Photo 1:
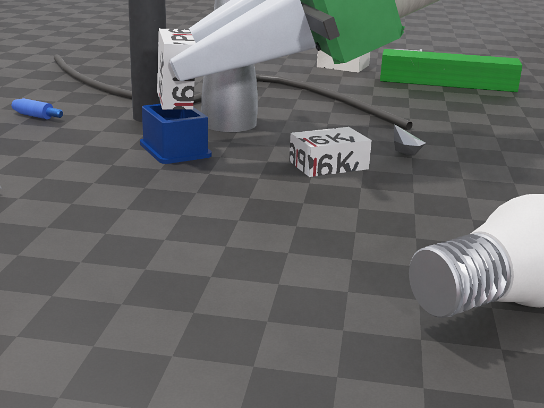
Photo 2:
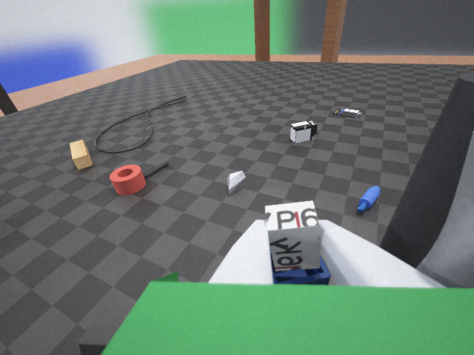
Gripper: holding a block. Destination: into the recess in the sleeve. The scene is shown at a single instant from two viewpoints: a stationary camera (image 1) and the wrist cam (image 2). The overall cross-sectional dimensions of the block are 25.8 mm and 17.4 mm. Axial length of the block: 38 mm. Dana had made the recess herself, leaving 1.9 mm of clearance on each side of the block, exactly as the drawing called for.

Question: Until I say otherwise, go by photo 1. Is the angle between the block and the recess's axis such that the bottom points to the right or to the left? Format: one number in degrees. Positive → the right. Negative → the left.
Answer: -3

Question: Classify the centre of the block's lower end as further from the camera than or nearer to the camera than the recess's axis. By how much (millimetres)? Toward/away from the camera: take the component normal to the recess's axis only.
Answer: 0 mm

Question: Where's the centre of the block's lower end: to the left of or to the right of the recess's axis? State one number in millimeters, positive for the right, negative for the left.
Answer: 0

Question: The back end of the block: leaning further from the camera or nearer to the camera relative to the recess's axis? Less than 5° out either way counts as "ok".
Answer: nearer

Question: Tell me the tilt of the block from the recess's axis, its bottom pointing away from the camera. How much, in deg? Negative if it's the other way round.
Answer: 8

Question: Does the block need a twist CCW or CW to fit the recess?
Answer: It needs a 14° twist CCW.

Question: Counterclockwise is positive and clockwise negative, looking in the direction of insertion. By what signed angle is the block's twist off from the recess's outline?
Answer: -14°
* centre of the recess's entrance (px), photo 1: (174, 111)
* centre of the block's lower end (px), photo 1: (174, 100)
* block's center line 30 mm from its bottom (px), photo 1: (176, 50)
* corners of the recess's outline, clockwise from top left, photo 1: (148, 106), (181, 102), (201, 116), (166, 120)
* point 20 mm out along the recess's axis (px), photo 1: (173, 77)
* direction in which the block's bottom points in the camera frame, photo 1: [-0.10, 0.85, 0.51]
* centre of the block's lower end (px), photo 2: (295, 256)
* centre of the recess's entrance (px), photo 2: (294, 262)
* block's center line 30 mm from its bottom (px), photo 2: (291, 225)
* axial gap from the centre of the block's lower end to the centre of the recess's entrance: 6 mm
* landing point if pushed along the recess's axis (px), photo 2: (294, 263)
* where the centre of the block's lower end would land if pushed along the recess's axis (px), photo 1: (174, 111)
